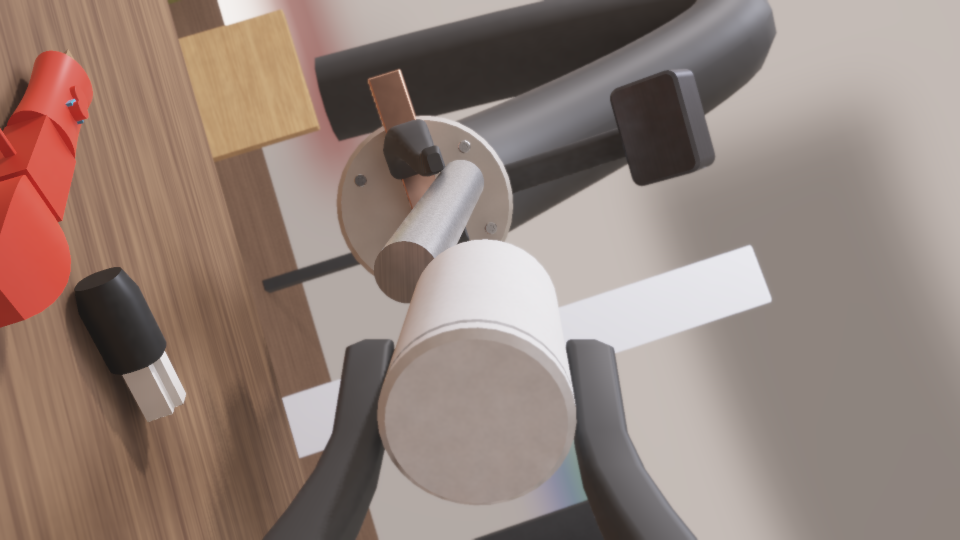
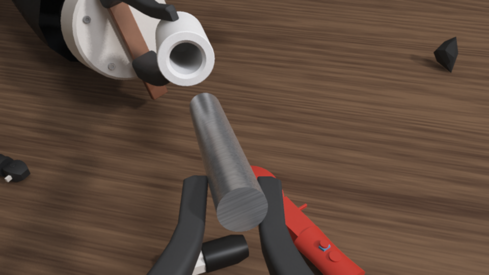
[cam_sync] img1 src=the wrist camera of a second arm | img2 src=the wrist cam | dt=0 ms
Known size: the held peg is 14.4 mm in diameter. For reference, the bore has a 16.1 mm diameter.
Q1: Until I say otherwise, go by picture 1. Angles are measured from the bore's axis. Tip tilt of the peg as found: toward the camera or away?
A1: As found, the tip is tilted 3° away from the camera.

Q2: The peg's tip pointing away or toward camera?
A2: away

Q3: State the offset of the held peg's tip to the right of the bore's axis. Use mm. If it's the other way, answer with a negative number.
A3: -17.2

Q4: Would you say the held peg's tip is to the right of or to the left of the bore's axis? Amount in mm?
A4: 17.2 mm left

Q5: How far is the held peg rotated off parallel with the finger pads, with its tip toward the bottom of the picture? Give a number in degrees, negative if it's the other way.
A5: 11

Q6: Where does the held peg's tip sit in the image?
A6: (406, 272)

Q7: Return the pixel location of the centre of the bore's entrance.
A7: (484, 308)

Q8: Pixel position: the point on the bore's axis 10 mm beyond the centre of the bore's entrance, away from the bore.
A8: (486, 291)

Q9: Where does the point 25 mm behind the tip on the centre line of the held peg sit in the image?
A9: (427, 238)

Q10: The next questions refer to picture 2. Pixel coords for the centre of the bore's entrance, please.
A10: (186, 59)

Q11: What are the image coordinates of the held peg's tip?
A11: (204, 107)

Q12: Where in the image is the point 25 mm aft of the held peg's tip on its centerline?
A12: (212, 128)

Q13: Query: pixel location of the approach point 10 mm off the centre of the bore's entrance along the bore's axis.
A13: (188, 66)

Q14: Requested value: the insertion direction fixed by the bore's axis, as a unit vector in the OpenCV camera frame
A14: [-0.21, -0.48, 0.85]

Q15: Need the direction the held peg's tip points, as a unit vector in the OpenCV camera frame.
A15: [-0.21, -0.40, 0.89]

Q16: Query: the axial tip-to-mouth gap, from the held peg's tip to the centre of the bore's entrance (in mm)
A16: 20.6

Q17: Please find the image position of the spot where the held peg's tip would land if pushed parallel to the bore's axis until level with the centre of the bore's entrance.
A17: (199, 90)

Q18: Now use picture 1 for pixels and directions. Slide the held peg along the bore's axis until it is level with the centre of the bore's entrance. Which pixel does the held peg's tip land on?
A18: (393, 306)
